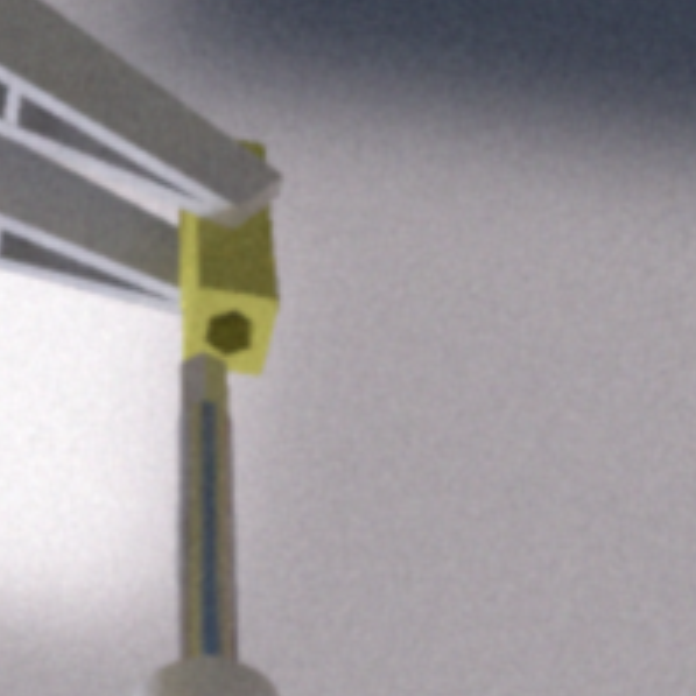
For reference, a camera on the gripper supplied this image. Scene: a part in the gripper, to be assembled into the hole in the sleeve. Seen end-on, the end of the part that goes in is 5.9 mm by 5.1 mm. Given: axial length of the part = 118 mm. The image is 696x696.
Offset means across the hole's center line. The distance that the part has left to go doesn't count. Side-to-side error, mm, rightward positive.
-3 mm
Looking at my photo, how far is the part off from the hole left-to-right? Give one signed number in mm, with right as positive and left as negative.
-3 mm
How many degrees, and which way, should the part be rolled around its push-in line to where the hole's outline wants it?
12° clockwise.
